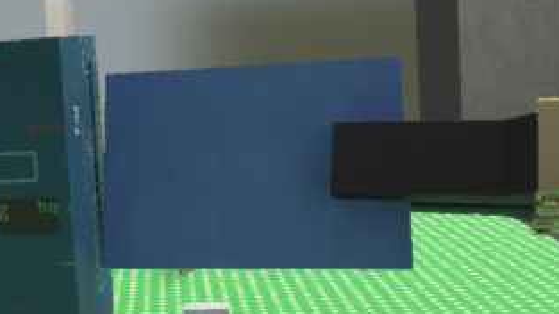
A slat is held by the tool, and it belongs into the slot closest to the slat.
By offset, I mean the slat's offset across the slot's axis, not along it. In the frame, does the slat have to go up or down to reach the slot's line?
It has to go up in the frame.

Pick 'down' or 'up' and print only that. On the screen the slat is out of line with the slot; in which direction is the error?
down
